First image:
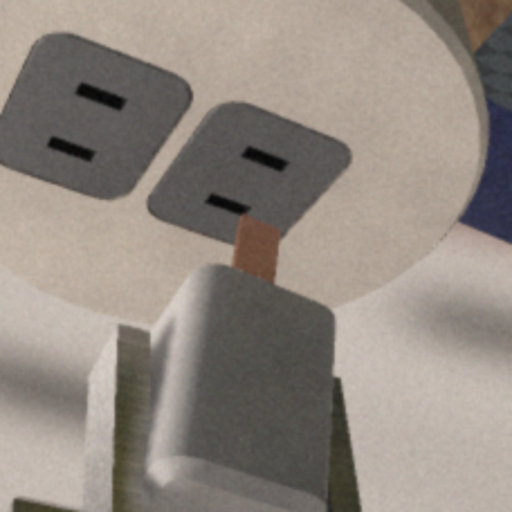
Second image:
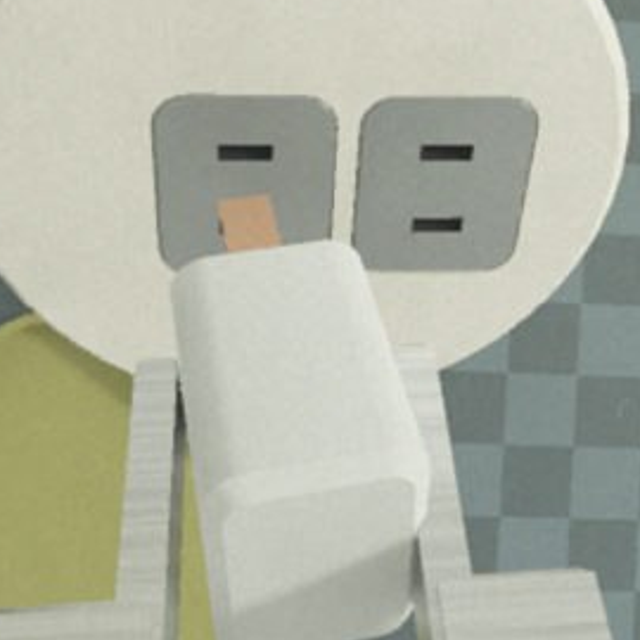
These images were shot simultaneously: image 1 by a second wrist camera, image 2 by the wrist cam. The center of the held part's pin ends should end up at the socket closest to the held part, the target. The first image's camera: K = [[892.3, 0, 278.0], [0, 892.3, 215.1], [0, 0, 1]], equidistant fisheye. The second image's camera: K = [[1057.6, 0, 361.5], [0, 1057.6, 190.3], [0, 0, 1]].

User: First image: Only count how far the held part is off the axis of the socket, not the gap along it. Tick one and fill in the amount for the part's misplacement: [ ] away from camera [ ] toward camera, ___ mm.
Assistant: Away from camera, 1.3 mm

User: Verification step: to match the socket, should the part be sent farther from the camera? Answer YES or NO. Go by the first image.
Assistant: NO

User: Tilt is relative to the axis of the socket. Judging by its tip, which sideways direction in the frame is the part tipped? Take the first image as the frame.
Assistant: Right

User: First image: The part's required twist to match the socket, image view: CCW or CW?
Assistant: CW

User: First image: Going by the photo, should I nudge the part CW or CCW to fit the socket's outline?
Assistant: Nudge it 3° CW.

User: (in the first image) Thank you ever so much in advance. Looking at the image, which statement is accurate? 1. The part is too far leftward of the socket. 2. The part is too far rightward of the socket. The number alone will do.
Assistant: 1

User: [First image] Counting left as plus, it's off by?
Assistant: 0.6 mm

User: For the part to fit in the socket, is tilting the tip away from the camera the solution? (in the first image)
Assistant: No
